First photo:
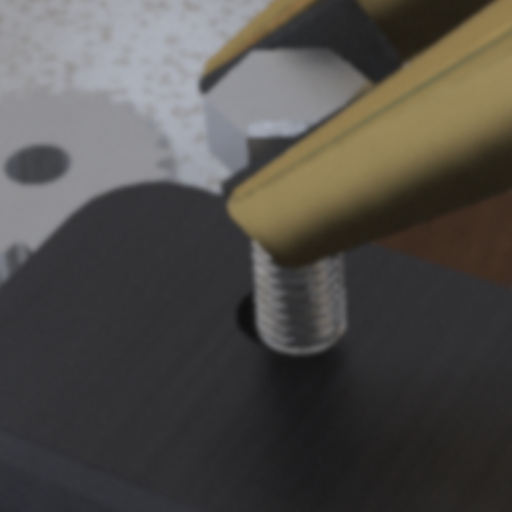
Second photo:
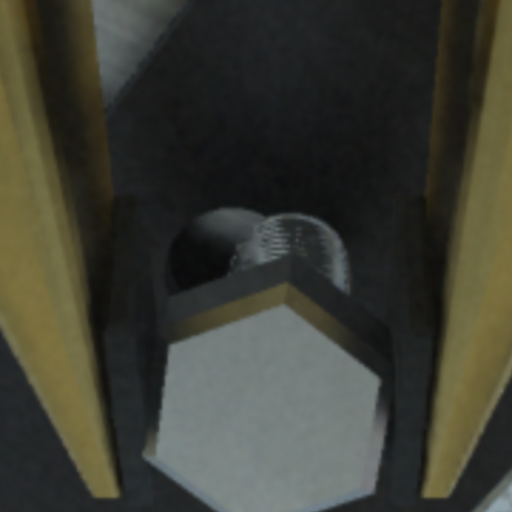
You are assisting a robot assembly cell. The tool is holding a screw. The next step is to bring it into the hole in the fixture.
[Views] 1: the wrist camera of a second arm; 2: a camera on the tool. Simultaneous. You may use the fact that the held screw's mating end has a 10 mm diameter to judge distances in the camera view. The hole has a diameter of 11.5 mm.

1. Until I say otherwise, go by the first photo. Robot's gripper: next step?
Swing the screw's rear end 3° toward the camera, pivoting on its tip. Move the screw 1.9 mm left and 4.9 mm away from the camera. Then guide it straight in.
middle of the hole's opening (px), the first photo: (284, 314)
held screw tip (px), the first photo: (301, 328)
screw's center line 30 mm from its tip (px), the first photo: (291, 105)
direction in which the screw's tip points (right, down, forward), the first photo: [0.07, 0.76, 0.64]
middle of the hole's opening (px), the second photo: (232, 275)
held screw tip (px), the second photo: (292, 268)
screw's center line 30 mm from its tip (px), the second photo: (268, 403)
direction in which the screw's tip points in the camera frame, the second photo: [0.05, -0.39, 0.92]
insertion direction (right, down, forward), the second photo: [0.00, -0.39, 0.92]
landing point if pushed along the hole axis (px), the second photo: (292, 261)
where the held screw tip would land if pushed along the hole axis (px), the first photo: (302, 342)
